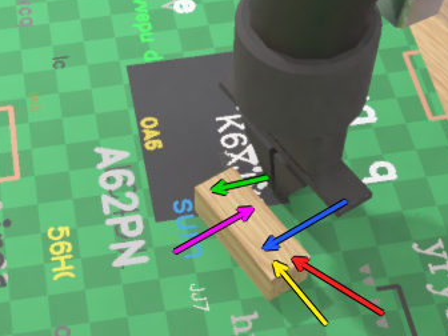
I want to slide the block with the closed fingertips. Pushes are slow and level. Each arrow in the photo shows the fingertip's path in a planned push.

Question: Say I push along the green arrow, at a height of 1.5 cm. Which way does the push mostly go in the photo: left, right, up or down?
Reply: left

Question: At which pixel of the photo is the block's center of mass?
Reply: [250, 232]

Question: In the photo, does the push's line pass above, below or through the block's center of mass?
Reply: Above it

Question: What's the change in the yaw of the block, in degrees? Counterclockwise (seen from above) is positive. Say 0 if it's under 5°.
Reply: 31
